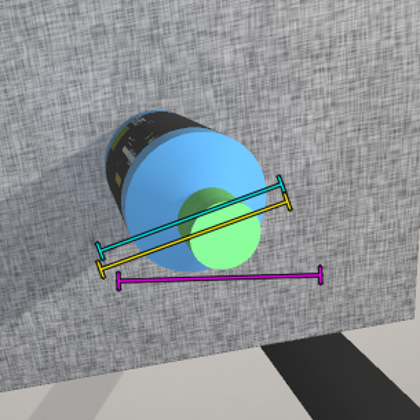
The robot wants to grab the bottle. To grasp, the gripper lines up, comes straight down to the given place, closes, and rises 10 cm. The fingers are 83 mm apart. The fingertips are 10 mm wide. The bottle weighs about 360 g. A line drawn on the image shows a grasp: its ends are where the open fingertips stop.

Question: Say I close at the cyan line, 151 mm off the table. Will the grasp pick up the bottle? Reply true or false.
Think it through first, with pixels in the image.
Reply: Open fingertips: (100, 251) and (281, 184)
Way in: clear.
The fingers overlap it by 29 mm from their tips.
Width at the pads: 29 mm
Once gripped, the pads press on it about 20° from head-on.
Weight: about 360 g
Center of mass: (174, 184), 3 mm horizontally from the middle of where it's gripped
The pads can hold that.
Answer: true
